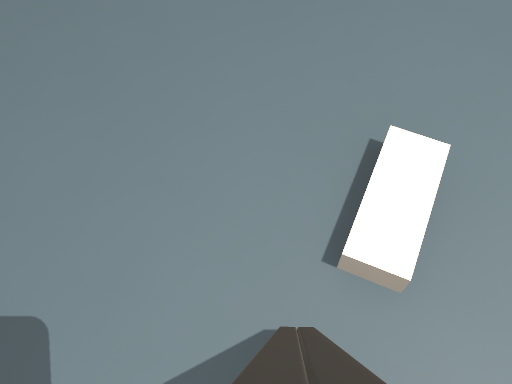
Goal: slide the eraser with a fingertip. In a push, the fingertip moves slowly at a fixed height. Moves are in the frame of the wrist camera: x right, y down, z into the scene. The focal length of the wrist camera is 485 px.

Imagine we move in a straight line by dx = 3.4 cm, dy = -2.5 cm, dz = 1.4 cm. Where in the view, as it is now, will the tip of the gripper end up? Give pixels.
(398, 257)

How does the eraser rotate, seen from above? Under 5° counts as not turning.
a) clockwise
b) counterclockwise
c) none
b
